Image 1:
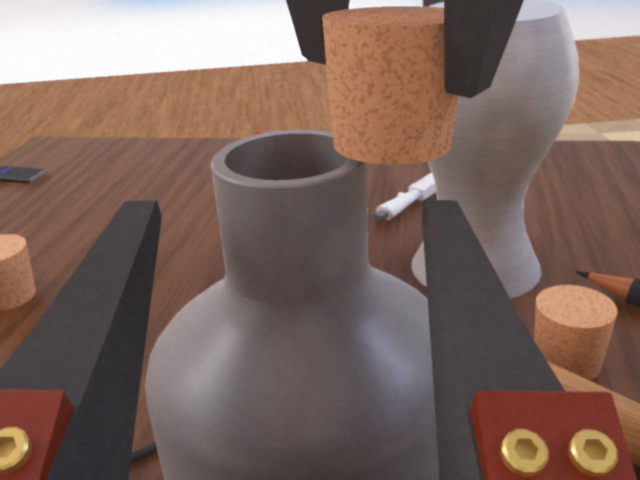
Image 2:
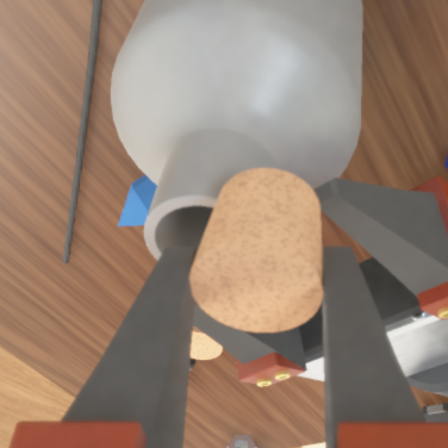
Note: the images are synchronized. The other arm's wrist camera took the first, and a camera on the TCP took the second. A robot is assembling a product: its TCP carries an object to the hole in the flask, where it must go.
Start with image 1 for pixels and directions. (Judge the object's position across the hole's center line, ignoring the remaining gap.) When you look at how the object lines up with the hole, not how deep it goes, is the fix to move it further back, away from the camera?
No

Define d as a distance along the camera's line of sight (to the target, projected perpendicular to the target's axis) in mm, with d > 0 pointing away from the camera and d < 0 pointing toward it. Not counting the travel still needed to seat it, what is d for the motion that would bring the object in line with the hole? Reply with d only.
-1

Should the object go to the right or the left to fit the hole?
It should go to the left.

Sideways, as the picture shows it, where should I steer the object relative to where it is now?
Further left

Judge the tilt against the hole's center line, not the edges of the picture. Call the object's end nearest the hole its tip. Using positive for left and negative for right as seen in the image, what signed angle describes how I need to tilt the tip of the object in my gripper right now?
-2°

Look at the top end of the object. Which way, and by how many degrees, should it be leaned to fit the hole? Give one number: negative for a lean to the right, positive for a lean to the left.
+2°

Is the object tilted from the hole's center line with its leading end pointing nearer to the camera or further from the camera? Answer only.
Nearer

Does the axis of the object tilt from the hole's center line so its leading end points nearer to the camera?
Yes

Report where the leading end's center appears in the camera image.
(392, 145)

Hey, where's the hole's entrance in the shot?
(288, 154)

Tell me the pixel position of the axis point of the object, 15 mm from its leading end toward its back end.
(393, 68)

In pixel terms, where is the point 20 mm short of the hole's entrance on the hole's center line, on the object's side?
(280, 53)

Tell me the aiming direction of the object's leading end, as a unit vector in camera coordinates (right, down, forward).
[0.02, 0.90, 0.44]

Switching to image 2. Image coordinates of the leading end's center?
(269, 209)

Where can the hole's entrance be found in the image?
(206, 244)

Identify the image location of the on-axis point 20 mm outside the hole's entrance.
(191, 309)

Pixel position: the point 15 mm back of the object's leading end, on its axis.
(261, 256)

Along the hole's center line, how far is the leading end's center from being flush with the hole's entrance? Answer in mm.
1 mm

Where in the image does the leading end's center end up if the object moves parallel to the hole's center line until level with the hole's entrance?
(269, 207)

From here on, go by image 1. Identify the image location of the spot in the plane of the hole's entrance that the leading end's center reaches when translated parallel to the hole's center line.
(392, 148)
